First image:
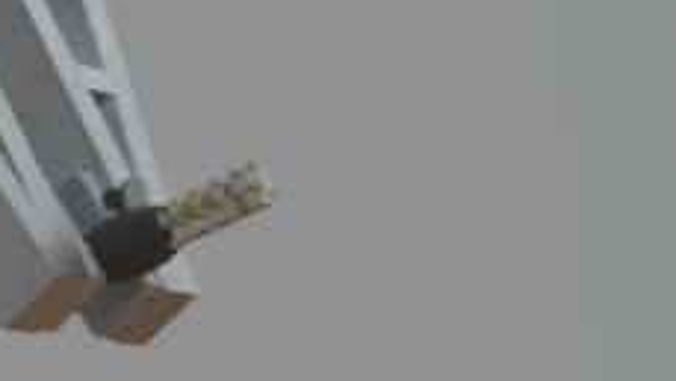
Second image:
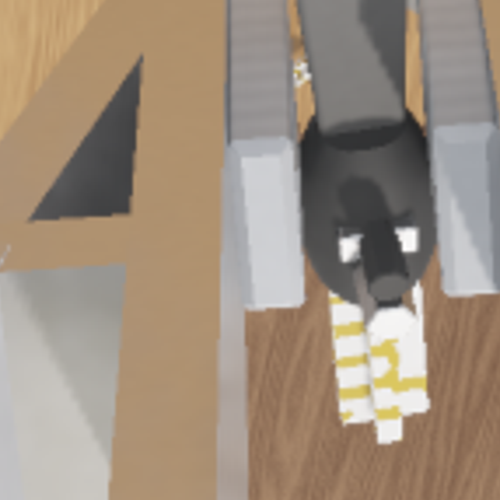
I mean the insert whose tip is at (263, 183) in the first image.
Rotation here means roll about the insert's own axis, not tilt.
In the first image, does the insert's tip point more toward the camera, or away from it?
toward
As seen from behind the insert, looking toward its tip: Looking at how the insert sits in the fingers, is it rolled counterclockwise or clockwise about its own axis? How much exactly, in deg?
counterclockwise, 7 deg
